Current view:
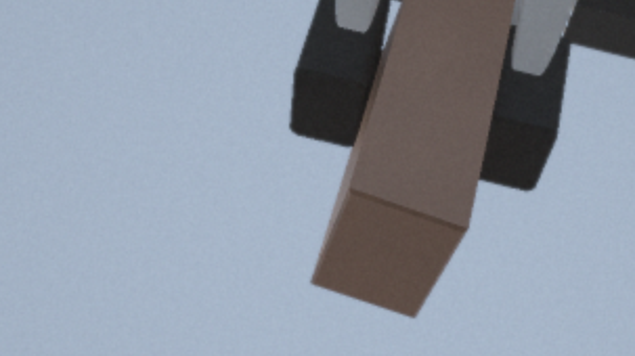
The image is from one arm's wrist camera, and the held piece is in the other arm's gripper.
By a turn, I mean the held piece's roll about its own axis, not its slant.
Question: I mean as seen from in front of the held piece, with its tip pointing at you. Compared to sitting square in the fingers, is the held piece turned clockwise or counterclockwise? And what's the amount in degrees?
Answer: Clockwise, 7°

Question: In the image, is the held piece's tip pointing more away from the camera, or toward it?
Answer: Toward

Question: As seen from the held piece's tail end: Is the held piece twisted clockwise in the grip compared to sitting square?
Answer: No

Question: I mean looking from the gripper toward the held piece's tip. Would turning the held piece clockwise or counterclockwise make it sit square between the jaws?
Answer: Clockwise

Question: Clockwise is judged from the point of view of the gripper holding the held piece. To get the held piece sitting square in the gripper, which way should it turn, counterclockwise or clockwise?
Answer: Clockwise
